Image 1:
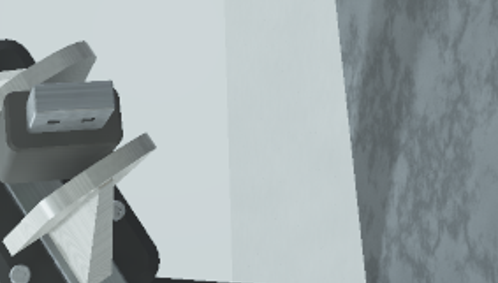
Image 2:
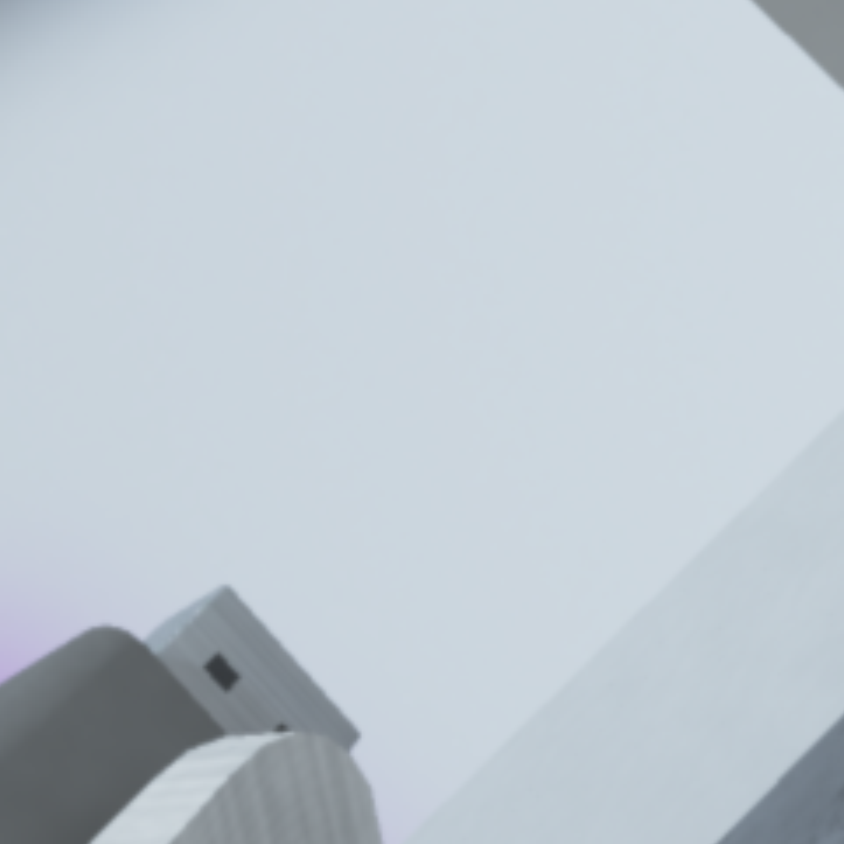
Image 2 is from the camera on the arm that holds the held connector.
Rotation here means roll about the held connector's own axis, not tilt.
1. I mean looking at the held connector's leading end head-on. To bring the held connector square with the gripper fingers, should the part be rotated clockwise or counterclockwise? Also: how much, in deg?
29° counterclockwise

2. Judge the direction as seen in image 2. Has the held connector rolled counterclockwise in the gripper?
Yes

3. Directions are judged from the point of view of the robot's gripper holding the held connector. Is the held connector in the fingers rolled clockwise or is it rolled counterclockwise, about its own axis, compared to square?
Counterclockwise

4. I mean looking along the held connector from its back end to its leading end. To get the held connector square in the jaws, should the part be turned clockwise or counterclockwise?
Clockwise
